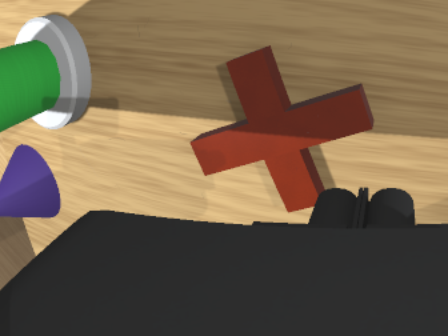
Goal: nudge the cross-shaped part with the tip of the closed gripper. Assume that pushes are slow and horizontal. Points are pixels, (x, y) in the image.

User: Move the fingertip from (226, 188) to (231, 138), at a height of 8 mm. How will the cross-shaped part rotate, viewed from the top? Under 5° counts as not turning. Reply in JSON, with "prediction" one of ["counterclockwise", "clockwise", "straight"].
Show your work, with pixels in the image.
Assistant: In the image, it goes mostly up.
The center of mass is at (277, 132).
The push's line passes left of the center of mass.
Pushing up, left of the center of mass, turns it clockwise.
Answer: {"prediction": "clockwise"}
